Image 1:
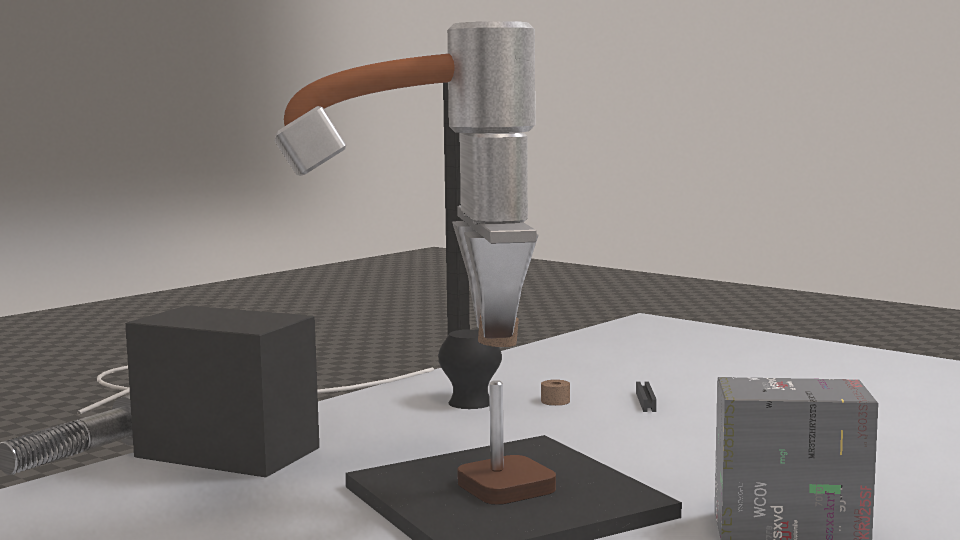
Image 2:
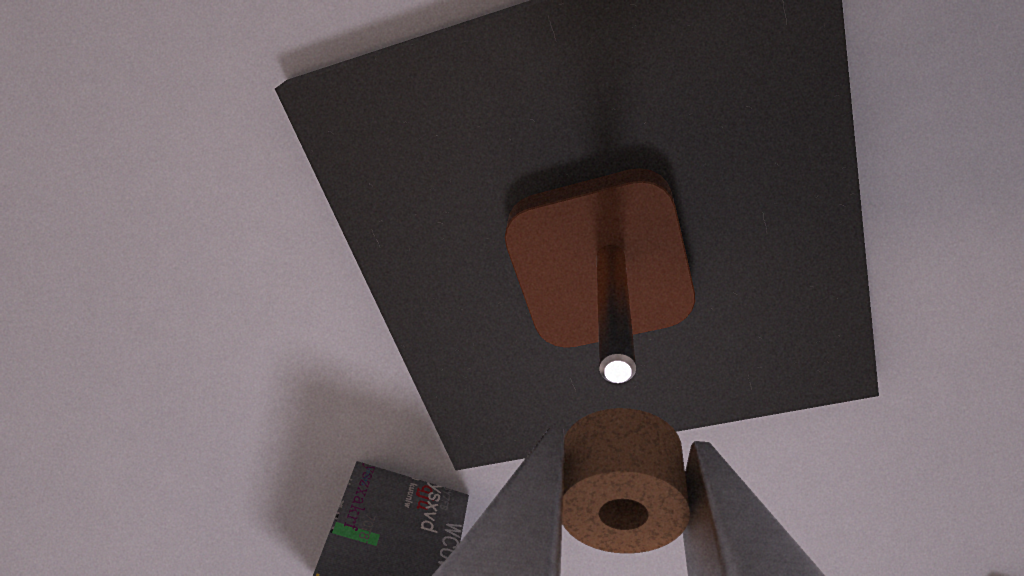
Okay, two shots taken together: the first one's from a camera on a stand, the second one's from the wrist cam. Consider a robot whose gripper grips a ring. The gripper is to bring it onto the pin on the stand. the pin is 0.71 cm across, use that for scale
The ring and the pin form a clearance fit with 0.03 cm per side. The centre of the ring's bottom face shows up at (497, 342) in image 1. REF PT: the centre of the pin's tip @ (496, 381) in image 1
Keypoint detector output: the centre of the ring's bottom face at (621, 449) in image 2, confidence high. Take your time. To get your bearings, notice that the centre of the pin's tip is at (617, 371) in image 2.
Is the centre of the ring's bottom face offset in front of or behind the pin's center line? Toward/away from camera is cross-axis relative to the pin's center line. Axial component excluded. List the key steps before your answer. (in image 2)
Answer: Image 2: leading end at (621, 449), pin at (617, 371)
Image 1: leading end at (497, 342), pin at (496, 381)
Let g be the gap along the axis, d the offset away from image 2's camera, and s the offset to the right in image 2
s ≈ -0.2 mm
In image 2 it looks 13.1 mm out along the axis: 0.6 g + 0.8 d = 13.1
In image 1 it looks 20.0 mm out along the axis: 0.97 g + 0.08 d + 0.24 s = 20.0
Solving: g = 20.6 mm, d = 0.9 mm
Answer: Behind
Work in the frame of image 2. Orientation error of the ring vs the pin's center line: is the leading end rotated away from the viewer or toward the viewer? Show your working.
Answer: If it were straight, the ring would be seen about 43° from end-on
It's seen about 48° from end-on
Its back end leans 48 - 43 = 5° away from the viewer, so its leading end points toward the viewer
Answer: Toward
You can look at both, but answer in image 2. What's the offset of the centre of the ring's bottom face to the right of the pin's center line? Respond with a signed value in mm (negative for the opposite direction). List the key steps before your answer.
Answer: Leading end at (621, 449), pin at (617, 371)
Gap along the axis ≈ 20.7 mm
Pushed straight on, it lands at (617, 374)
Its miss has a component of 1.1 px to the left
Scale that way ≈ 5.19 px/mm
Offset = 1.1 / 5.19 = 0.2 mm
Answer: -0.2
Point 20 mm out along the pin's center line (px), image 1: (495, 344)
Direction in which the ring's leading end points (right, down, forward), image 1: [-0.08, 0.98, 0.15]
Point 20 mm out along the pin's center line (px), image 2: (622, 442)
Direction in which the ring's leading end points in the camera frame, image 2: [0.10, -0.58, 0.81]
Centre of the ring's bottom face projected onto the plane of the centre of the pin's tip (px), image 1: (497, 381)
